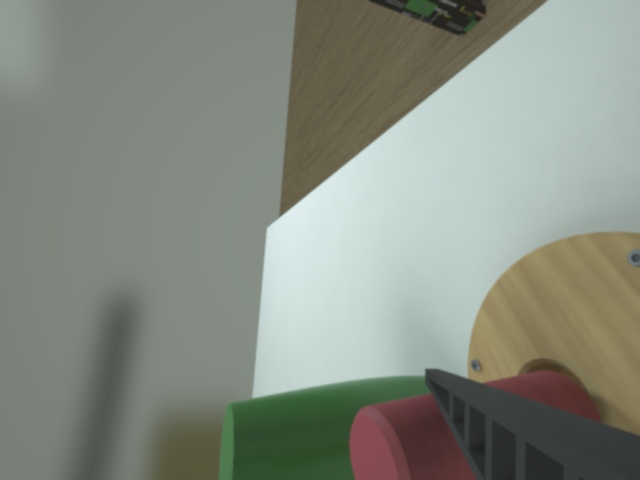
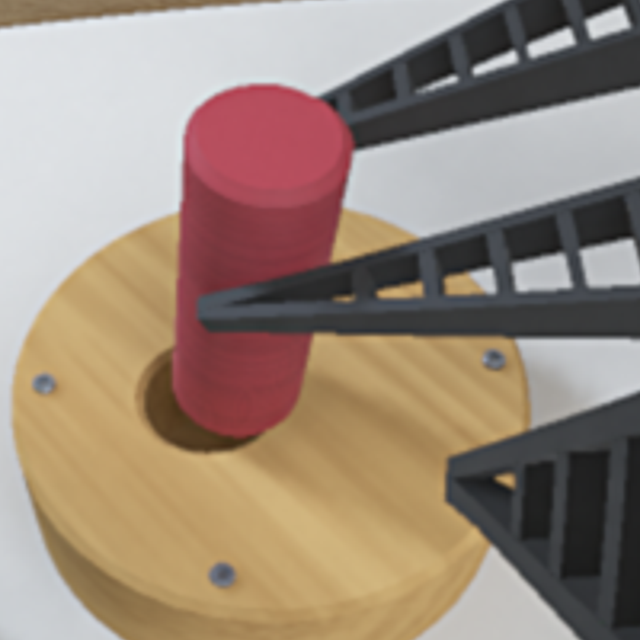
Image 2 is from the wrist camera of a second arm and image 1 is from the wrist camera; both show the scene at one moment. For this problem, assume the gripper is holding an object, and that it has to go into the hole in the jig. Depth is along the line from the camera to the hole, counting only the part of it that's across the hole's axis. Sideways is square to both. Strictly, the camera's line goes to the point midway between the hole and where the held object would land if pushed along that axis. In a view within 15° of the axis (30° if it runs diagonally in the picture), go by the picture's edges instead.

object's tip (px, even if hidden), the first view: (560, 411)
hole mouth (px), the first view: (551, 403)
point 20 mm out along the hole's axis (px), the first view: (509, 406)
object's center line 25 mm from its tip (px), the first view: (509, 426)
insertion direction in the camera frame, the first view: [0.94, 0.11, 0.33]
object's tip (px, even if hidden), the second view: (236, 384)
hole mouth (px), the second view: (207, 394)
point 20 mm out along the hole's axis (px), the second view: (205, 335)
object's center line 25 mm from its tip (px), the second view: (246, 316)
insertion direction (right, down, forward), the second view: [0.08, 0.69, 0.72]
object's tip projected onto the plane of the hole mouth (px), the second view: (236, 394)
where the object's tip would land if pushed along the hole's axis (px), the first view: (568, 411)
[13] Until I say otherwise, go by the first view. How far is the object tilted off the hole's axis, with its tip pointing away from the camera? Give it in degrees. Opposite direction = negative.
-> 1
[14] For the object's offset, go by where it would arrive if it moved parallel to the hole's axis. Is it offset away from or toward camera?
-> Toward
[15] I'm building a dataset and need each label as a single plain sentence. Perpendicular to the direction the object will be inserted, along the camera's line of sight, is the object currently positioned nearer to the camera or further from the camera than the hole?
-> It is positioned nearer to the camera.
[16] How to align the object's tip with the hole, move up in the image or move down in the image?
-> up
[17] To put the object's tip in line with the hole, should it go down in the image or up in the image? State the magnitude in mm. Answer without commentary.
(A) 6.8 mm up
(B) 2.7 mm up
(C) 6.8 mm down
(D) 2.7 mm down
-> B
